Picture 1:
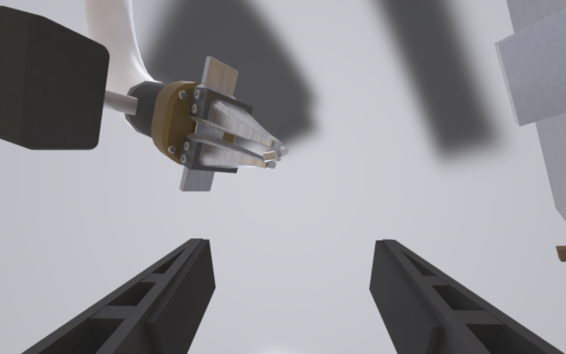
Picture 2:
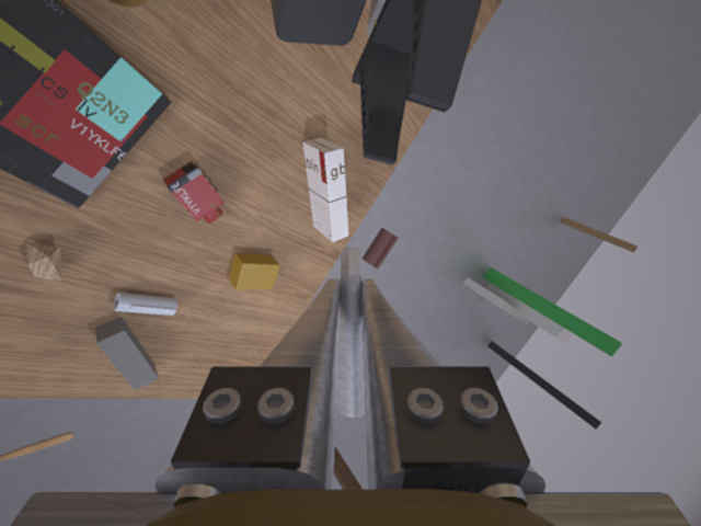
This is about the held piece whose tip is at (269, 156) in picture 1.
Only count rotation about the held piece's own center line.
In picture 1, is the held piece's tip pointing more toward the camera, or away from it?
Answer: toward
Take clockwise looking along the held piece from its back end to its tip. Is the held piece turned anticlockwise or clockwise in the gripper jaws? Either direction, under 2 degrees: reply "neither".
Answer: clockwise
